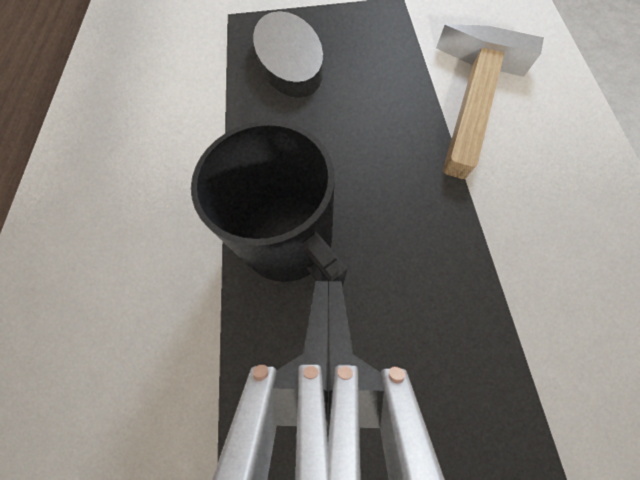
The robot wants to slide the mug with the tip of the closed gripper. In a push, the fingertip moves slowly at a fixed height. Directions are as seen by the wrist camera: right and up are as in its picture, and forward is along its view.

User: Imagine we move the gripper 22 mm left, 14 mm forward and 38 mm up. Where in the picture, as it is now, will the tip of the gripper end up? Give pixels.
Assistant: (288, 223)

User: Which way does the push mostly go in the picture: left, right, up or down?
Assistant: up

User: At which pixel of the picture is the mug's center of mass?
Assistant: (283, 223)

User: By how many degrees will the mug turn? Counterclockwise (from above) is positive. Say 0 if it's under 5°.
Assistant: 0
